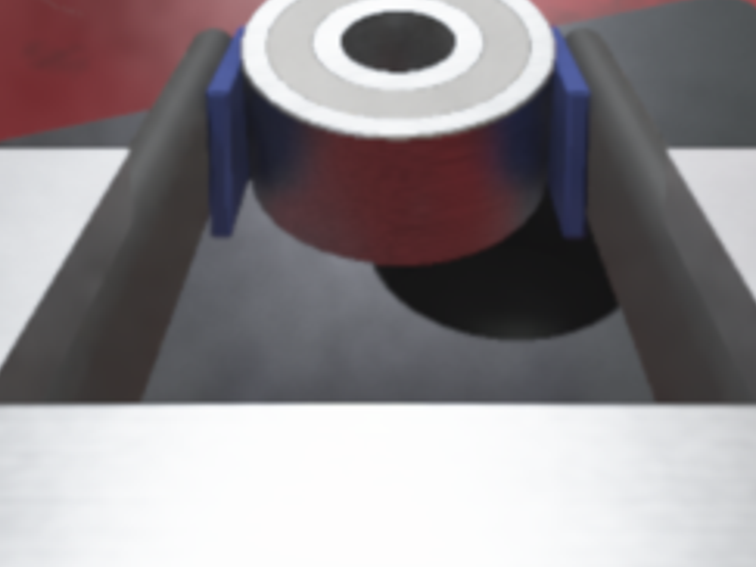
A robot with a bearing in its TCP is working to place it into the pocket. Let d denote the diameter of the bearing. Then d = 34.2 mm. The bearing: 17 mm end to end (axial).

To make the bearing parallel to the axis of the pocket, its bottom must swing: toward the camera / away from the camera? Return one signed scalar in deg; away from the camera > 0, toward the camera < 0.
0
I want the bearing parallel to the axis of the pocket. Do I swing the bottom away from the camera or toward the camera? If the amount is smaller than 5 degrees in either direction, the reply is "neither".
neither
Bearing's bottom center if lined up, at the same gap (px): (515, 102)
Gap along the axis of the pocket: 22 mm
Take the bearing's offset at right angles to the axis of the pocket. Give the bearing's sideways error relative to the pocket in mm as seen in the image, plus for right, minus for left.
-14 mm
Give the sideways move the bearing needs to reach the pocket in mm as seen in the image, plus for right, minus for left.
+14 mm
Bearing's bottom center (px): (398, 163)
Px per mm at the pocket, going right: 7.7
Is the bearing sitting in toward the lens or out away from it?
in
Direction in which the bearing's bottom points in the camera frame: [0.00, 0.85, 0.52]
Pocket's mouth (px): (507, 238)
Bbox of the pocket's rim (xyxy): [374, 155, 642, 335]
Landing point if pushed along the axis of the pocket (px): (398, 303)
